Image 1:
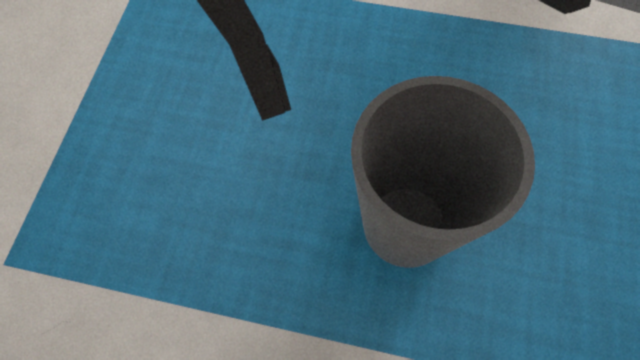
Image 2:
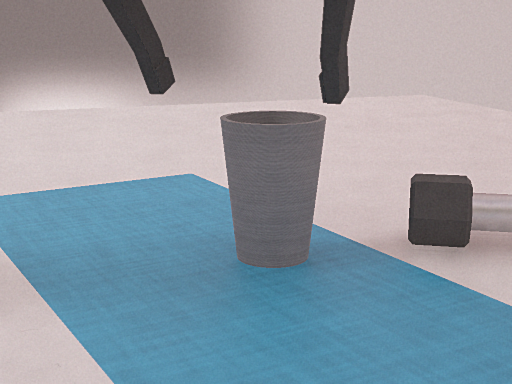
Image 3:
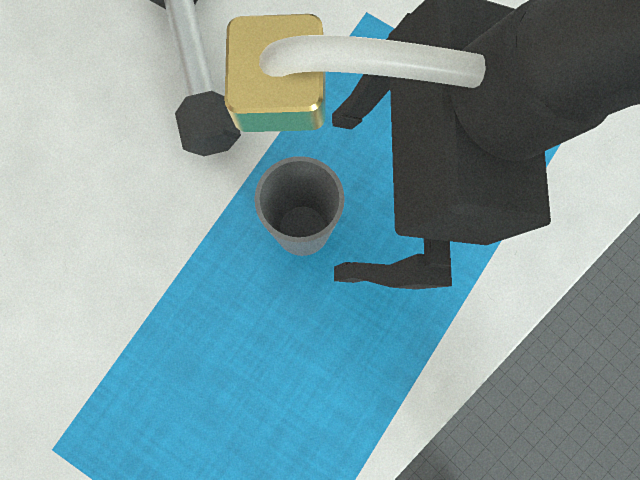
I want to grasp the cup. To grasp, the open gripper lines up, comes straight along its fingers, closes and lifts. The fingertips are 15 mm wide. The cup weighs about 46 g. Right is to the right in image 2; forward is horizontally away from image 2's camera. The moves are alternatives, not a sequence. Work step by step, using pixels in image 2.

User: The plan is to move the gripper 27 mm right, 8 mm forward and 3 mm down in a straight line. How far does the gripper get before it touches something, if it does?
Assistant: Path of the gripper's tip: (244, 92) to (293, 95)
Height above the table: 102 mm to 99 mm
Nothing is in the way.
Answer: All the way

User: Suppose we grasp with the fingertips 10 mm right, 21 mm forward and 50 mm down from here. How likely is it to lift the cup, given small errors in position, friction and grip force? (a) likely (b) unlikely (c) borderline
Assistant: Open fingertips: (192, 166) and (340, 181)
Their height above the table: 52 mm
Way in: clear.
The fingers overlap it by 39 mm from their tips.
Width at the pads: 55 mm
Once gripped, the pads press on it about 10° from head-on.
Weight: about 46 g
Center of mass: (272, 190)
The pads can hold that.
Answer: a

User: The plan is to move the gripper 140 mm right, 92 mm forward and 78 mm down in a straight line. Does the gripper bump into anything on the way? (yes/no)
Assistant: Path of the gripper's tip: (244, 92) to (450, 191)
Height above the table: 102 mm to 24 mm
After 46 mm, a finger hits the cup at (227, 114).
Answer: yes

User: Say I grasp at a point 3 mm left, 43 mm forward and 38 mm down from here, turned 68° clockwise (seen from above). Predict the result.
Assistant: Open fingertips: (233, 163) and (246, 135)
Their height above the table: 64 mm
Way in: clear.
The fingers overlap it by 24 mm from their tips.
They meet a corner or a slope.
That's too steep for friction to hold.
Answer: It slips out as the fingers close.

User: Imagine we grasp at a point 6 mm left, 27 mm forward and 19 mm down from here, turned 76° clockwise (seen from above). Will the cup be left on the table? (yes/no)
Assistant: Open fingertips: (214, 132) and (252, 109)
Their height above the table: 83 mm
Way in: clear.
The fingers overlap it by 5 mm from their tips.
They meet a corner or a slope.
That's too steep for friction to hold.
Answer: yes
